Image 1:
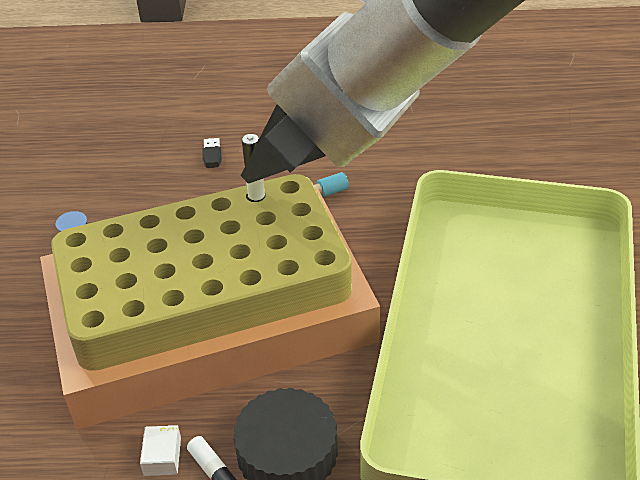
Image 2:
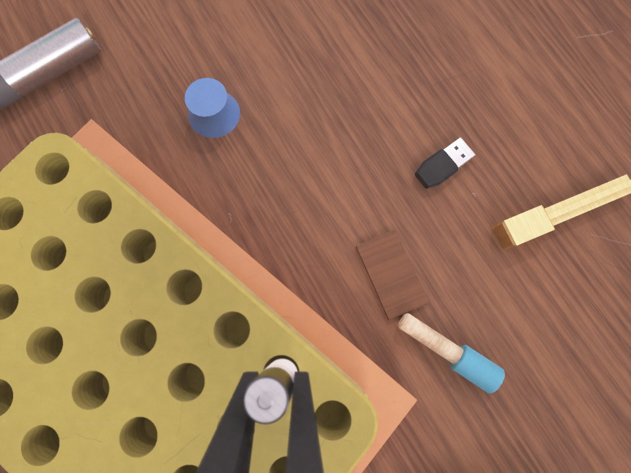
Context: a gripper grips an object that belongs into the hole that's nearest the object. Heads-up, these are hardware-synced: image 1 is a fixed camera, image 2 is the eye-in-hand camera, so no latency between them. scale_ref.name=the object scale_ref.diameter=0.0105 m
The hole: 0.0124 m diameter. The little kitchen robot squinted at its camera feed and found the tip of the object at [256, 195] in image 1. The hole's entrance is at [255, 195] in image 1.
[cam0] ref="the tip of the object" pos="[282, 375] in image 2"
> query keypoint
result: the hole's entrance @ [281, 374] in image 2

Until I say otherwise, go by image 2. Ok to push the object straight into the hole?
Yes. It's lined up and straight, so guide it straight in.
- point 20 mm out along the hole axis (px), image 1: [253, 170]
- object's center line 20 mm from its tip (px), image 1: [253, 170]
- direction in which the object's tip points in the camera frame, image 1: [0.03, 0.72, 0.69]
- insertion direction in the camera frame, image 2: [0.00, 0.19, 0.98]
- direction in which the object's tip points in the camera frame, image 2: [0.00, 0.19, 0.98]
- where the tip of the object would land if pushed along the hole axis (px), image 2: [282, 374]
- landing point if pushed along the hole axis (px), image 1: [256, 195]
